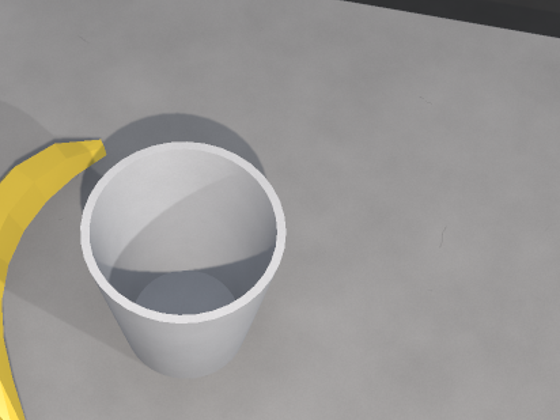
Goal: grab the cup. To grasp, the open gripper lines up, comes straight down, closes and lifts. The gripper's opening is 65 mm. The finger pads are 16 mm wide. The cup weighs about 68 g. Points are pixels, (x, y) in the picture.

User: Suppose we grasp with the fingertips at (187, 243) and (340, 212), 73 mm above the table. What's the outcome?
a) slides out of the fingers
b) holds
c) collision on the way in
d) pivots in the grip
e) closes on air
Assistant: b
